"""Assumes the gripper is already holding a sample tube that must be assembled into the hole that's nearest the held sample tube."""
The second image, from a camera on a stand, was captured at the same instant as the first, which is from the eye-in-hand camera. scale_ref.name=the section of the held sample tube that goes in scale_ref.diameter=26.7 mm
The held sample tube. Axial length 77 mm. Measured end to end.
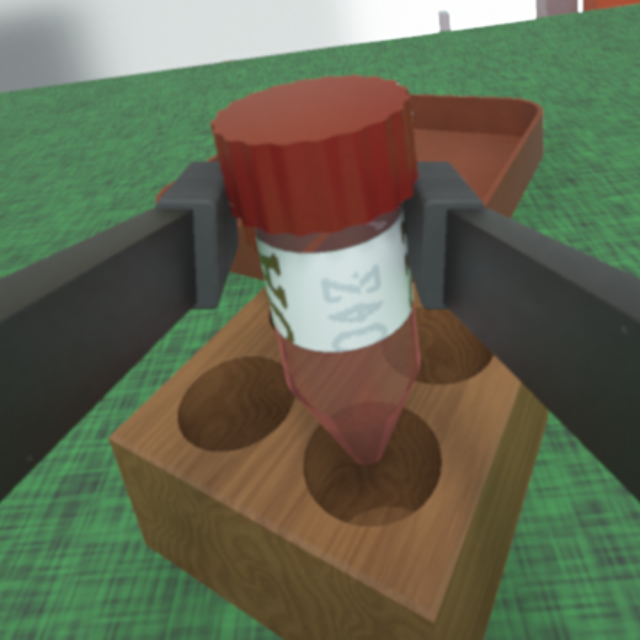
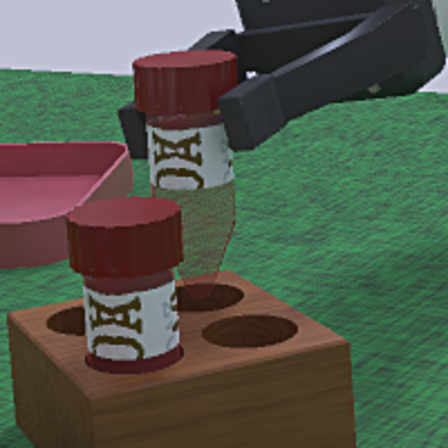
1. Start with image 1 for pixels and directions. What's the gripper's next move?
It's lined up and straight, so guide it straight in.
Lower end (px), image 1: x=367, y=450
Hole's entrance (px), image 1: x=371, y=457
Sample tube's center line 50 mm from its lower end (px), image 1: x=333, y=246
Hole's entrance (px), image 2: x=199, y=297
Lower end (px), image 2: x=200, y=294
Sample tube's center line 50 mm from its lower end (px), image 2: x=189, y=142
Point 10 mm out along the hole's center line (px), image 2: x=197, y=267
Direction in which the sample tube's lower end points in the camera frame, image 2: [0.07, 0.99, 0.09]
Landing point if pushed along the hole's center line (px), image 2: x=200, y=298
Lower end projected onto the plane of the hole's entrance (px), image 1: x=367, y=455
